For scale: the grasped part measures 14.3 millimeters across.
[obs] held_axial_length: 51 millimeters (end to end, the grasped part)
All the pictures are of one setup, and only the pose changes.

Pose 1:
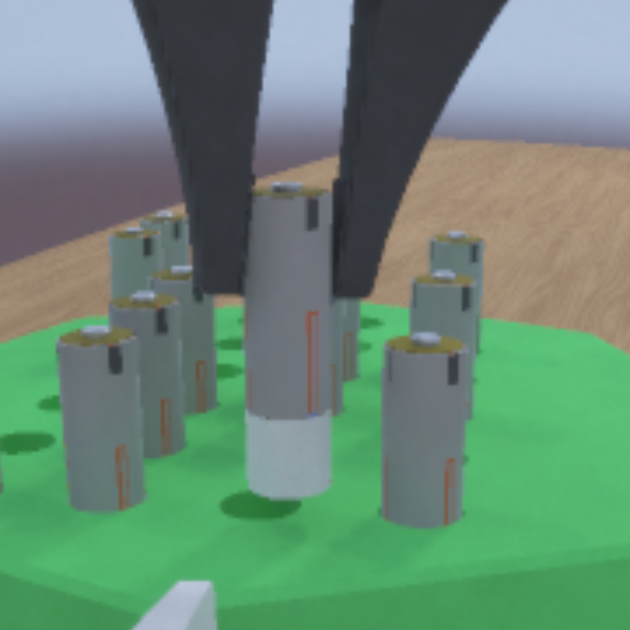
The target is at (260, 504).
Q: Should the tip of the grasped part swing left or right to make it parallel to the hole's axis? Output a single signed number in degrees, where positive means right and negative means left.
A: 0
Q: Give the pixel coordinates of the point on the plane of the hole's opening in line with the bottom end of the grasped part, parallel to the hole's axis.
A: (290, 519)

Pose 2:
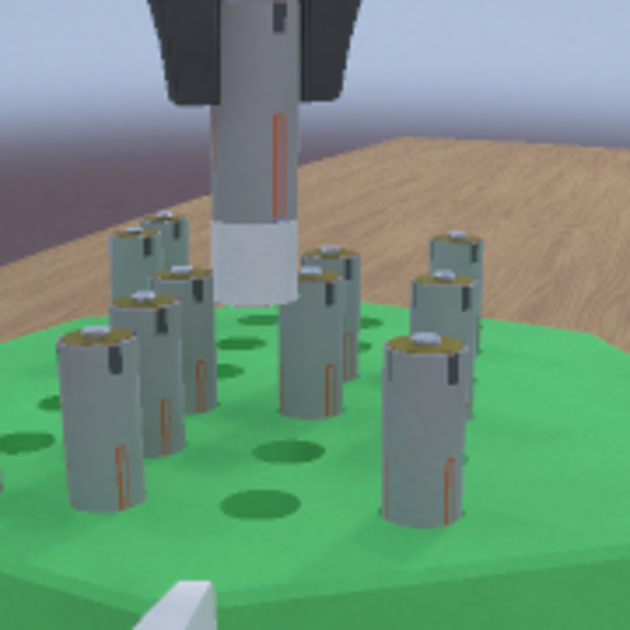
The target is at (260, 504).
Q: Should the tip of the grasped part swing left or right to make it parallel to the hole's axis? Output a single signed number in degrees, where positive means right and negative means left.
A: 0
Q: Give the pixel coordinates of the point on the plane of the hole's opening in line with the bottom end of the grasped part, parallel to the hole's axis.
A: (260, 504)

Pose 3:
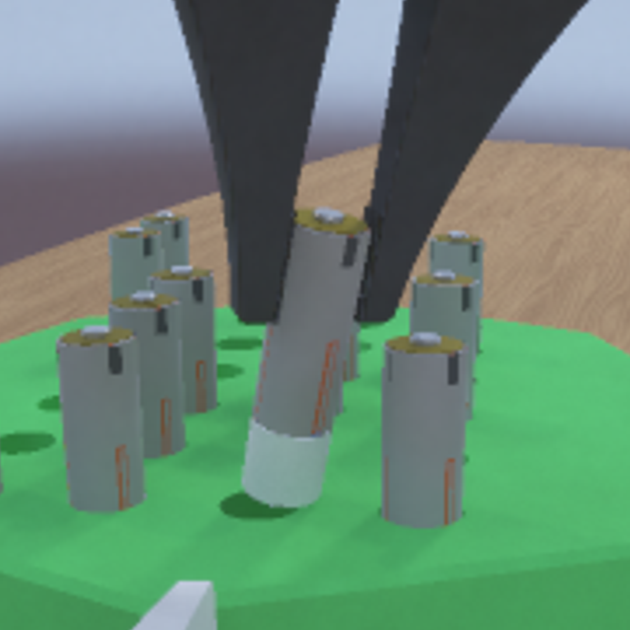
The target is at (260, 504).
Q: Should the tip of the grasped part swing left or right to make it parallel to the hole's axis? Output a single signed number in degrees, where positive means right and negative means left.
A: 9
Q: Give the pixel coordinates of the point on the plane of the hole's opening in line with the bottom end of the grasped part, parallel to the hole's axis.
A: (281, 500)

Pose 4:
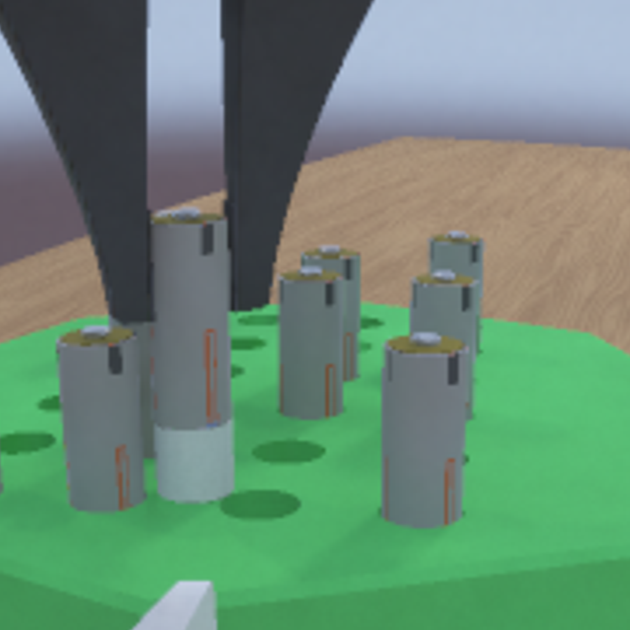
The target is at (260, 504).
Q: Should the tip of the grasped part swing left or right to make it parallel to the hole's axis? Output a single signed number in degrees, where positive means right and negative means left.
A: 0
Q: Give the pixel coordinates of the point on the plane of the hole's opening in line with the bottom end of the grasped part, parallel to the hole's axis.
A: (196, 491)

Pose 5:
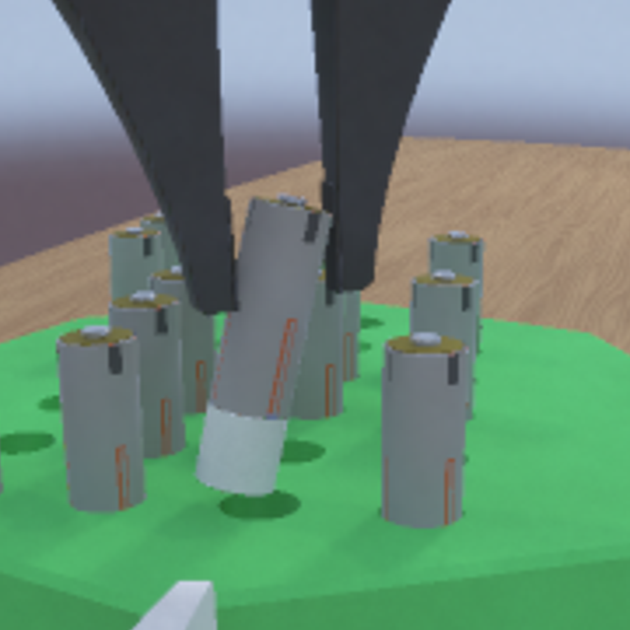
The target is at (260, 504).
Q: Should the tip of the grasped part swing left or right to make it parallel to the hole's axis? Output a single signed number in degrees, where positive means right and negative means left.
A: 13
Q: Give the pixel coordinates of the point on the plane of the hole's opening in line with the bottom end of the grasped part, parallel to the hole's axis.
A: (234, 503)

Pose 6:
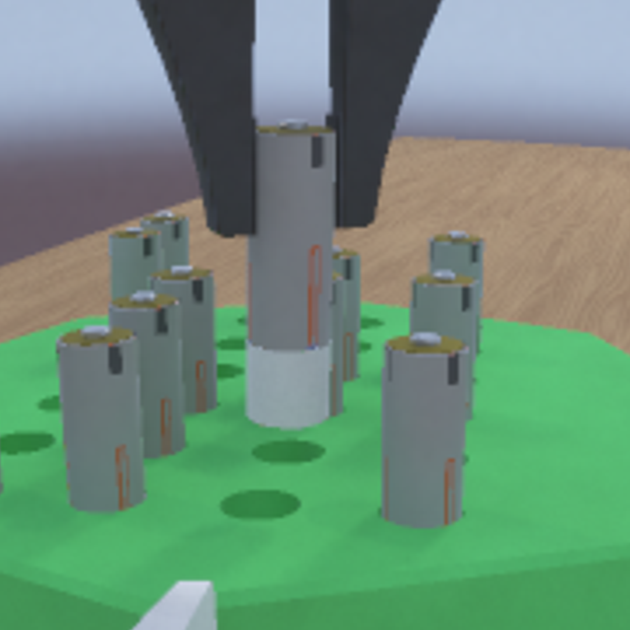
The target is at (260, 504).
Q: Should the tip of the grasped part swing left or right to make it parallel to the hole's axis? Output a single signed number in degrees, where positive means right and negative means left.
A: 1
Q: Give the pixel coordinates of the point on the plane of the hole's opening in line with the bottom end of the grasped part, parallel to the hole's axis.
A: (289, 499)

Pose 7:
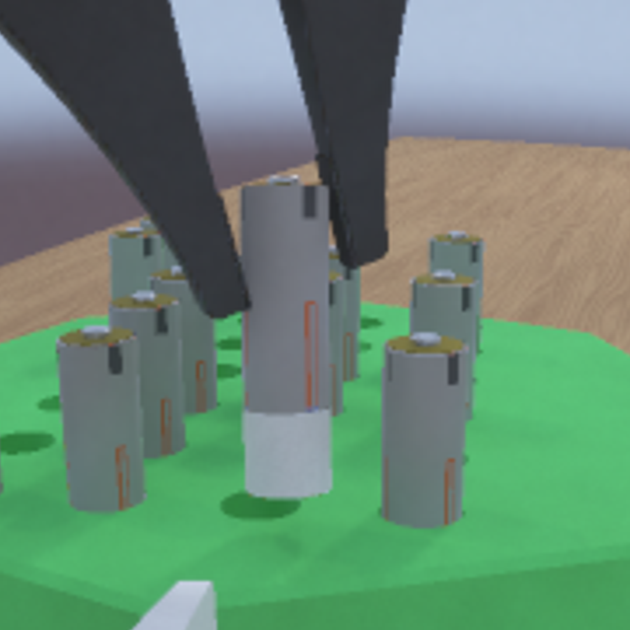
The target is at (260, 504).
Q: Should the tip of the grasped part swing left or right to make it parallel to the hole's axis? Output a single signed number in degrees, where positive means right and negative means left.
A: 0
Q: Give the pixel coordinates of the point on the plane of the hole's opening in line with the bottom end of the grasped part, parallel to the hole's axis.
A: (289, 532)

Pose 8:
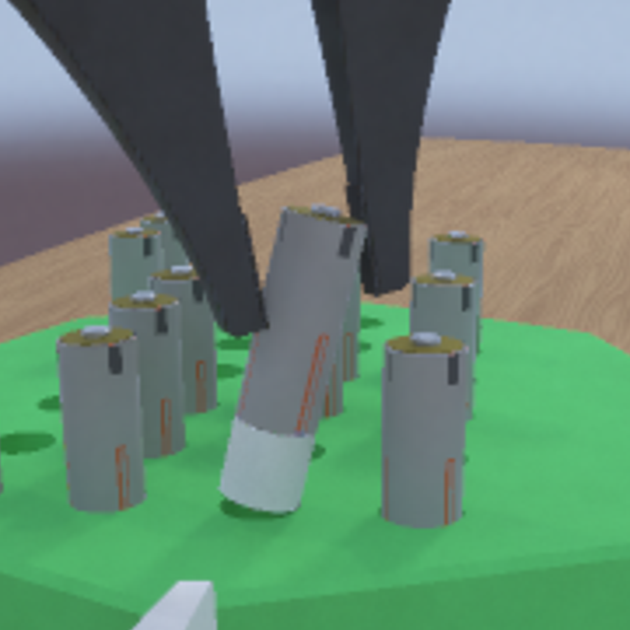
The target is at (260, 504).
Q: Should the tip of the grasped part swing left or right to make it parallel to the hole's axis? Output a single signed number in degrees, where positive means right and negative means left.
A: 14
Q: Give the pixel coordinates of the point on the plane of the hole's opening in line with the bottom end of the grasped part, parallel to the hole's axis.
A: (259, 513)
